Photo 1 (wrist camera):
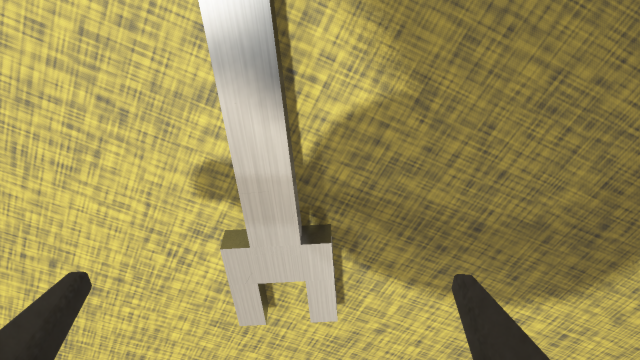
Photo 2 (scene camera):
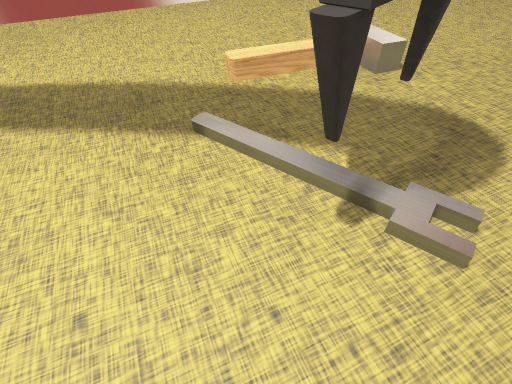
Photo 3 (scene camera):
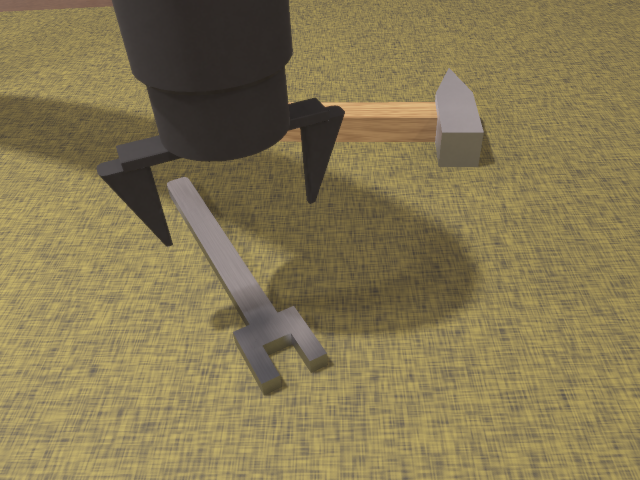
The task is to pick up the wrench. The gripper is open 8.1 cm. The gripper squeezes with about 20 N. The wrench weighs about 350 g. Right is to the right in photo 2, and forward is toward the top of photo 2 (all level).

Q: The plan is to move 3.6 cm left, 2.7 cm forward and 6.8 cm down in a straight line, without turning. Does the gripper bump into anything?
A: Yes.
